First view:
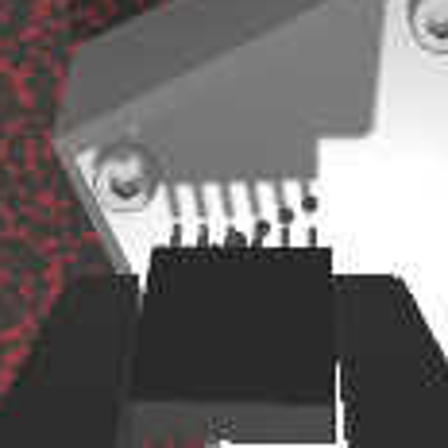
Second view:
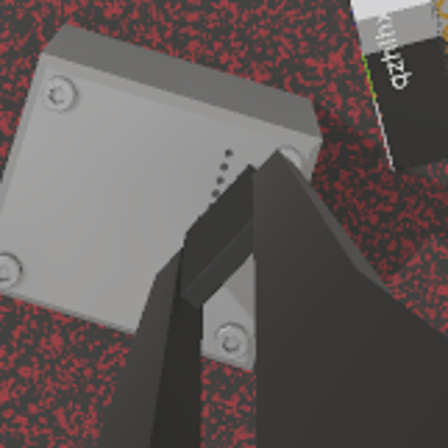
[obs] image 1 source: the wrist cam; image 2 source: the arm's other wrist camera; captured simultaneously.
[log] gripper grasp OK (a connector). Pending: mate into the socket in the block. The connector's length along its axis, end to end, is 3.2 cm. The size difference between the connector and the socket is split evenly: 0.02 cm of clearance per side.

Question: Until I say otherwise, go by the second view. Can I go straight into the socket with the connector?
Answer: No. Tilt the connector's tail end 2 degrees further from the camera, pivoting on its tip. Twist it 27 degrees anticlockwise, as seen from its tail end. Shift the connector 1 mm to the left. Then push it straight in.
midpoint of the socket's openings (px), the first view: [250, 234]
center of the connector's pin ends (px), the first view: [244, 229]
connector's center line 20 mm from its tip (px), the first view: [236, 342]
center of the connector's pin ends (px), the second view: [224, 192]
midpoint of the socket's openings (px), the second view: [218, 187]
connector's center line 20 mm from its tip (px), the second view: [225, 234]
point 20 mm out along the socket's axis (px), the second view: [217, 233]
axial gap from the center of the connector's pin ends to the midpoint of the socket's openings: 1 mm
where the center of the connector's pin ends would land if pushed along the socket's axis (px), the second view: [224, 189]
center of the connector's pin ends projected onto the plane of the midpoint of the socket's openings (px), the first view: [244, 223]
